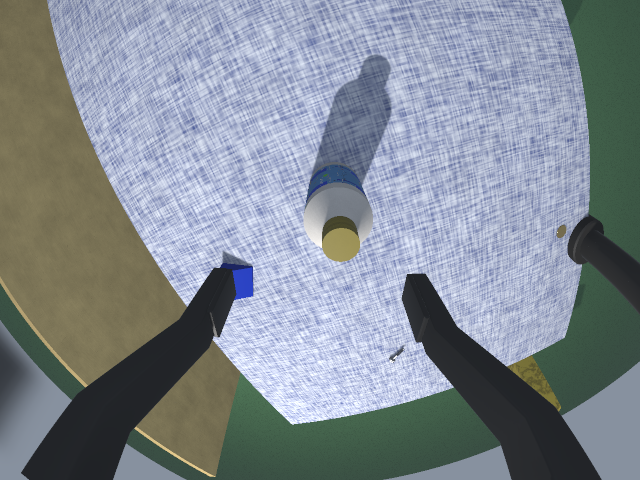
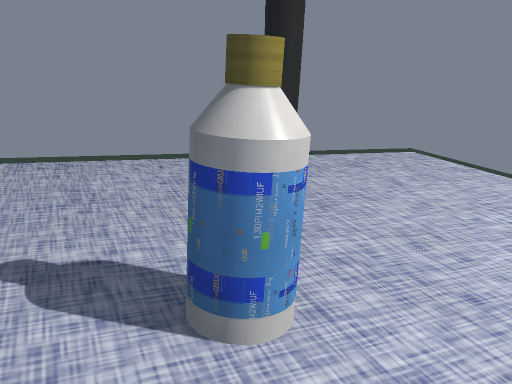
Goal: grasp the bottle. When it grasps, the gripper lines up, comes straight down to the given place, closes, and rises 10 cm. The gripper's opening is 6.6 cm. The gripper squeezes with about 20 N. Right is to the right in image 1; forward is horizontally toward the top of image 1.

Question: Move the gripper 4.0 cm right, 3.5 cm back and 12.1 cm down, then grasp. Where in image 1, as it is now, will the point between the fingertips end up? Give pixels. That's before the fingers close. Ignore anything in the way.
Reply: [370, 231]

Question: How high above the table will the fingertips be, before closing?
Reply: 12.4 cm

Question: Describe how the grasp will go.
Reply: A finger hits the bottle on the way in.
